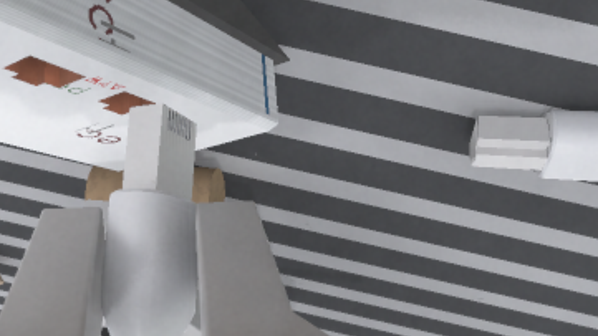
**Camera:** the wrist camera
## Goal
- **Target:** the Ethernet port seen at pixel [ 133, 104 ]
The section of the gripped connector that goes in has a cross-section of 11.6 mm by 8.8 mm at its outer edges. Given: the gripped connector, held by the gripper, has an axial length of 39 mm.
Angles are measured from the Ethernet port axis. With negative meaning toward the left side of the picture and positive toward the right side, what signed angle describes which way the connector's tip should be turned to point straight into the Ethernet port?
-6°
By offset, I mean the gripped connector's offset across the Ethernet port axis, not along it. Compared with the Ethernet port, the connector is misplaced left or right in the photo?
Right
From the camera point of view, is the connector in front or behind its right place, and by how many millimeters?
In front, 13.0 mm
